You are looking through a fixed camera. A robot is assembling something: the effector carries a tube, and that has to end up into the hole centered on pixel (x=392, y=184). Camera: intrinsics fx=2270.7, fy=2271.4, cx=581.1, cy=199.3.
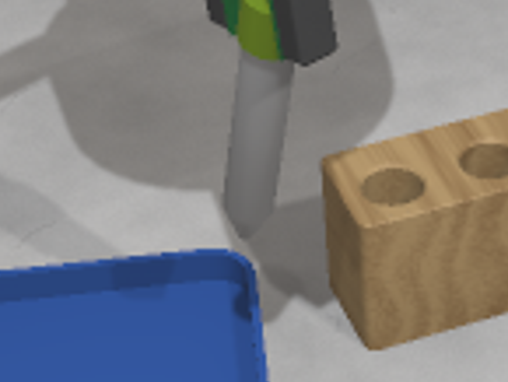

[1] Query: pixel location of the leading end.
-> [244, 234]
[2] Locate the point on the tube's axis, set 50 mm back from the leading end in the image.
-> [261, 103]
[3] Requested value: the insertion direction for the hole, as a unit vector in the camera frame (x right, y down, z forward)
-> [-0.02, 0.78, 0.62]
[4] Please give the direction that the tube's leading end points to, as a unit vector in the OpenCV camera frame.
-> [-0.19, 0.66, 0.72]
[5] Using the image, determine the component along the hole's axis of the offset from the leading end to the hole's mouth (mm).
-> 2 mm
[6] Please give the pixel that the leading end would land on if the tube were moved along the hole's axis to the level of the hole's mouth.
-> [244, 239]
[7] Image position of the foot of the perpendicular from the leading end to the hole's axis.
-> [392, 179]
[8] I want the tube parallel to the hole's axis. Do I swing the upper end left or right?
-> left
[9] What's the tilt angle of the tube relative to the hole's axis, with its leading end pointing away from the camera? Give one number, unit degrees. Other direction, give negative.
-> +11
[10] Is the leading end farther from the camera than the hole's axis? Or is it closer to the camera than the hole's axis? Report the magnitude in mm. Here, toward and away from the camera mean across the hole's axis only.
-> closer, 19 mm
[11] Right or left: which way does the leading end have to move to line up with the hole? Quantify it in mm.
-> right, 40 mm
